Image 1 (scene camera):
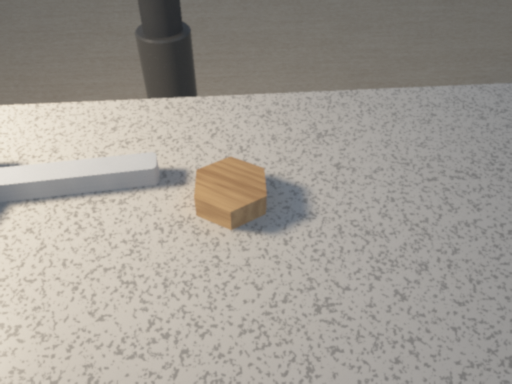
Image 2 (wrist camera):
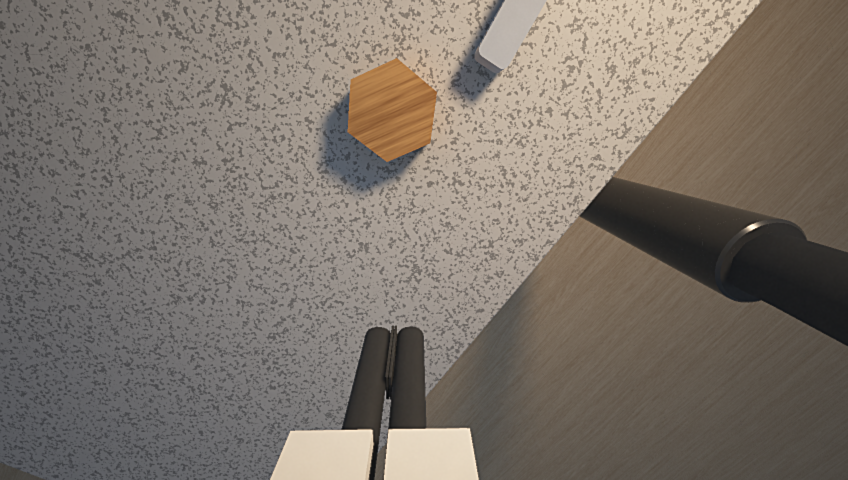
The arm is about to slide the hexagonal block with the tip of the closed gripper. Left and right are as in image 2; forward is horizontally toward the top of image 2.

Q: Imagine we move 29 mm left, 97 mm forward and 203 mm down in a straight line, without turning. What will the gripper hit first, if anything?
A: The hexagonal block
